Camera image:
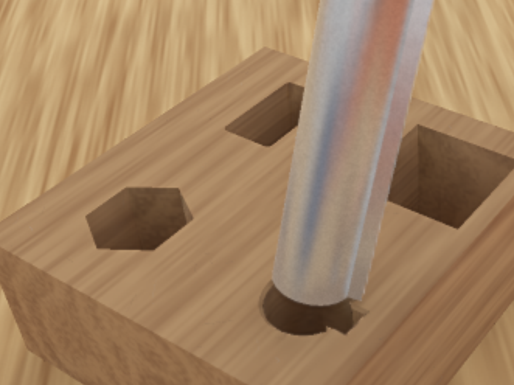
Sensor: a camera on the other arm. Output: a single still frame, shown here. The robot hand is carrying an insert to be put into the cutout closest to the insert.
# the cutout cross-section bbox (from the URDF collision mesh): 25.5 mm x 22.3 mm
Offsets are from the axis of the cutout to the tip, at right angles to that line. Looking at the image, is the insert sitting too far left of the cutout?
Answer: No

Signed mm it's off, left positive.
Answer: -1.7 mm

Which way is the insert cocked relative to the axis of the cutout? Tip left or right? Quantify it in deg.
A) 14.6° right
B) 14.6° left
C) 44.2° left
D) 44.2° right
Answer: B

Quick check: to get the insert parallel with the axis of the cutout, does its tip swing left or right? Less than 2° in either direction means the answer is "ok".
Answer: right

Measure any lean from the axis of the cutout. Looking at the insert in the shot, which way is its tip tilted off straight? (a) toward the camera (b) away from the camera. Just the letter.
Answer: a

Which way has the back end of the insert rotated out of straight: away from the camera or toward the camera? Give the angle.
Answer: Away from the camera, 6.8°

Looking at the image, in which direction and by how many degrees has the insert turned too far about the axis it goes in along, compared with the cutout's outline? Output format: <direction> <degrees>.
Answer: counterclockwise 21.8

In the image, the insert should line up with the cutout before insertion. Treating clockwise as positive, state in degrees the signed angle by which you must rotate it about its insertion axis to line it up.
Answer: +21.8°

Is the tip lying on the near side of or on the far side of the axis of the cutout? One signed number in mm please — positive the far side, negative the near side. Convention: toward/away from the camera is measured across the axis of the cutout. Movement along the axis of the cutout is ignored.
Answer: 0.7

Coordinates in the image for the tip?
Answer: [312, 280]

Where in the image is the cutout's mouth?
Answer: [307, 299]

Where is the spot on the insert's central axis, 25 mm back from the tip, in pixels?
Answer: [330, 192]

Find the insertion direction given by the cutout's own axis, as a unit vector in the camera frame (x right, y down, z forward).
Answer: [0.02, 0.77, 0.63]

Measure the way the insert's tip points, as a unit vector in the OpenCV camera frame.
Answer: [-0.21, 0.84, 0.49]

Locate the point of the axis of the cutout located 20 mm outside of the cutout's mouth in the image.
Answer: [300, 238]

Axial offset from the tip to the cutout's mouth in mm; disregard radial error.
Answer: 5.6 mm

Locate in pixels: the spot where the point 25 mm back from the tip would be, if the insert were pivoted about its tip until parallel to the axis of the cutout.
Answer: [303, 200]

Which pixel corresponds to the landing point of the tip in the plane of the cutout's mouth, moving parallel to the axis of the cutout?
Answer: [314, 296]
